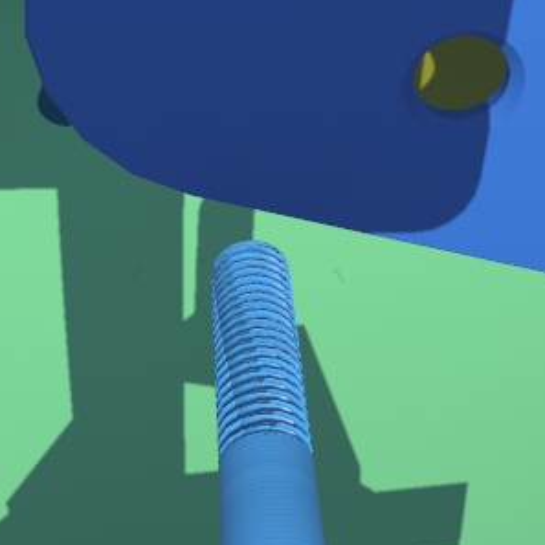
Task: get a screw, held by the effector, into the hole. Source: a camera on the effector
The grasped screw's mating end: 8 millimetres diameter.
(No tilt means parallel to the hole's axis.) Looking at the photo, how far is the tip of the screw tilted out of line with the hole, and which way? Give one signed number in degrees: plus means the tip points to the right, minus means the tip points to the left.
-3°
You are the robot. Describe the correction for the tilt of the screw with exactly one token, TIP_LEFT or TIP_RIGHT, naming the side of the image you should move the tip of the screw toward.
TIP_RIGHT
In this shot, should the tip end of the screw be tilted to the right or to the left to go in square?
It should be tilted to the right.
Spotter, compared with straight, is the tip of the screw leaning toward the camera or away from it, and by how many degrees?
Away from the camera, 3°
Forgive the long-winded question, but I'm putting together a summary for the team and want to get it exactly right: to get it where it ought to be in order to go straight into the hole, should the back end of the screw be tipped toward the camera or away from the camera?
Away
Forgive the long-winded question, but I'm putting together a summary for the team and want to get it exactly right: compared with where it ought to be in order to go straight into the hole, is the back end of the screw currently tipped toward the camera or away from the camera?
Toward
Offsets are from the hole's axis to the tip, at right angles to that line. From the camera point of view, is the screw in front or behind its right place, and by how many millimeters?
Behind, 17.5 mm
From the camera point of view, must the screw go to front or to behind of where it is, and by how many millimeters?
To front, 17.5 mm
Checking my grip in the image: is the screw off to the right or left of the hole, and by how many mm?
Left, 23.0 mm
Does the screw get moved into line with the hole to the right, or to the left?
right
